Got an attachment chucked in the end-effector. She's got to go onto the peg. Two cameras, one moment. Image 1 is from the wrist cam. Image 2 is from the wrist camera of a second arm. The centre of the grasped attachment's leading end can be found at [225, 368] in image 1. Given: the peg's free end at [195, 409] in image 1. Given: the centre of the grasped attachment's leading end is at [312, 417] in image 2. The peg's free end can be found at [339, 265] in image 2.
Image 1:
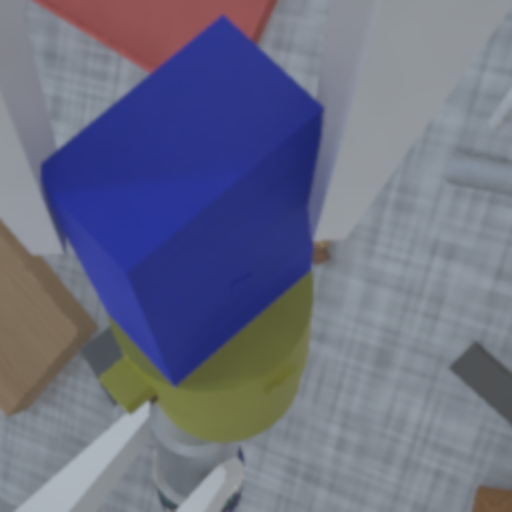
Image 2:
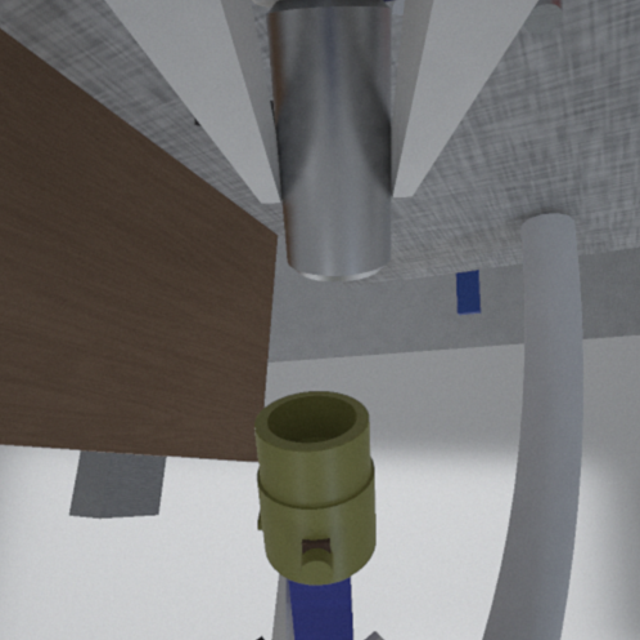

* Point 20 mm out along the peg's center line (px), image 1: [193, 379]

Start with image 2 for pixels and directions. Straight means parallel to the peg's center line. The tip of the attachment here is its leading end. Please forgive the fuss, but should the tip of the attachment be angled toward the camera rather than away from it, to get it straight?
Yes

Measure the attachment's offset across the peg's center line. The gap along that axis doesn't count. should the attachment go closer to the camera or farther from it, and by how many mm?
closer to the camera, 1.6 mm
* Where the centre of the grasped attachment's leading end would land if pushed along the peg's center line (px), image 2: [300, 265]
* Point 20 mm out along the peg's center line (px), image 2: [342, 345]
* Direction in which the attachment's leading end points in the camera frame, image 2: [-0.05, -0.94, -0.33]
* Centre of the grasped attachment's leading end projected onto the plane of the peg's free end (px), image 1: [222, 431]
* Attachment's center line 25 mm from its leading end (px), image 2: [317, 498]

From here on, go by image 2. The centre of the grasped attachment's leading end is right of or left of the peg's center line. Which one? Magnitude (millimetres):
8.5 mm left

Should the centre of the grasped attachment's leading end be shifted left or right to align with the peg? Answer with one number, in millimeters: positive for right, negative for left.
+8.5

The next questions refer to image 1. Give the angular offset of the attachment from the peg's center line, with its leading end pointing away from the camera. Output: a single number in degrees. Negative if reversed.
+4

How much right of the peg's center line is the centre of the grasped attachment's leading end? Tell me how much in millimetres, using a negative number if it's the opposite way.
+6.5

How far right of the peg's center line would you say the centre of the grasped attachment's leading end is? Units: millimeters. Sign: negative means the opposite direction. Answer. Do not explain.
+6.5
